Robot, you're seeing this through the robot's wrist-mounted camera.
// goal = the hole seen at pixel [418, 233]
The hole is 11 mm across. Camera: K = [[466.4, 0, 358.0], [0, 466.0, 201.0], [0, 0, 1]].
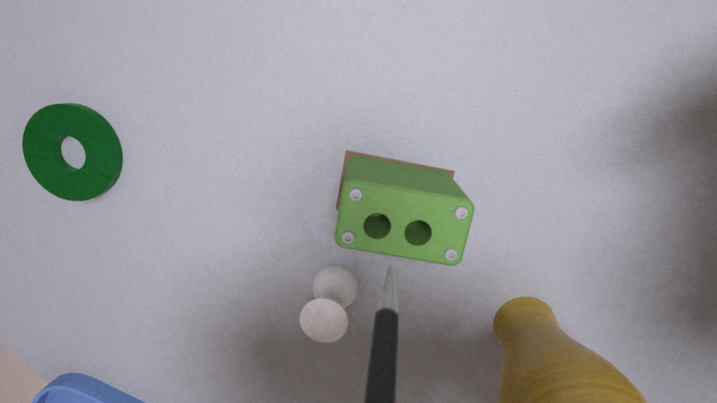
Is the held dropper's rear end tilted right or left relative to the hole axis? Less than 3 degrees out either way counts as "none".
Left

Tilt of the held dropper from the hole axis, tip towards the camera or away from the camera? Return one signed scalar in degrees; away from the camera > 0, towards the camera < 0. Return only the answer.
-2
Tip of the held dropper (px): [391, 266]
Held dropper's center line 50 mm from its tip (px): [382, 364]
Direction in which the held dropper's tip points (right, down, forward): [0.10, -0.32, 0.94]
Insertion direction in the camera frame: [0.01, -0.27, 0.96]
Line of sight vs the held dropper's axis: 27 degrees
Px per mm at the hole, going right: 2.5
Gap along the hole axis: 31.9 mm
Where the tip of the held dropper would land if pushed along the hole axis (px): [386, 234]
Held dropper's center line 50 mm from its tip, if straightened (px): [403, 355]
